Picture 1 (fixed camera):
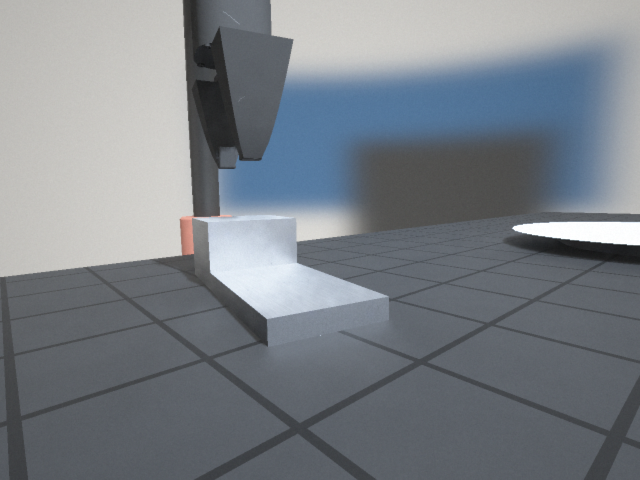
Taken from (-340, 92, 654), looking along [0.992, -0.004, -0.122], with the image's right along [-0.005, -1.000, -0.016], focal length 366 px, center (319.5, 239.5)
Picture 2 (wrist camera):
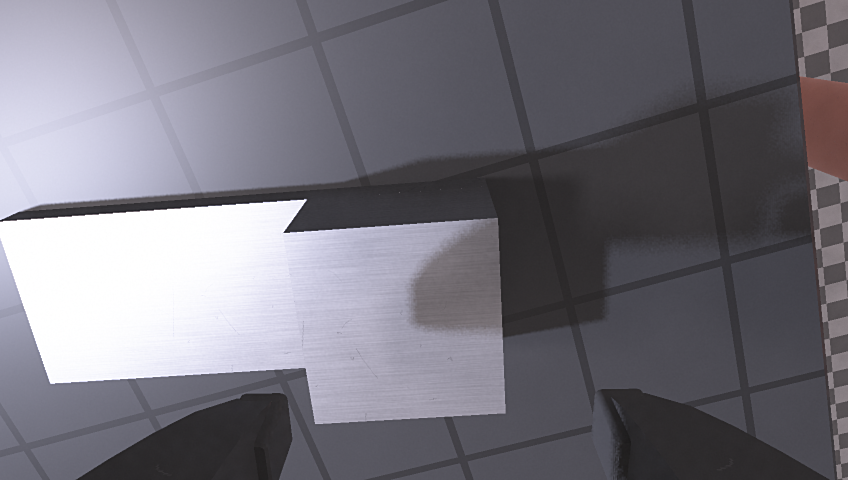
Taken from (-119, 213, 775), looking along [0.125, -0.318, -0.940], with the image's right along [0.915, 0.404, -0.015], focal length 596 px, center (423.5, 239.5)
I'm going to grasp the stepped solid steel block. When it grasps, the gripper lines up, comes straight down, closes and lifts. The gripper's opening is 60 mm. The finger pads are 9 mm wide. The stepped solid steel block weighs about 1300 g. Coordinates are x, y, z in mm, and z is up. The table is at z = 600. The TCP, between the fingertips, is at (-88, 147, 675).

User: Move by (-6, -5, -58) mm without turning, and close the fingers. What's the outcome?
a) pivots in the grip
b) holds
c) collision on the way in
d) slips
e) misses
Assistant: b

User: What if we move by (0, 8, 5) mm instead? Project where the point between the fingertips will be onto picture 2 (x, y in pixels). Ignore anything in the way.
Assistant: (459, 399)

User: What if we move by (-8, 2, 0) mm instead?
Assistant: (408, 393)
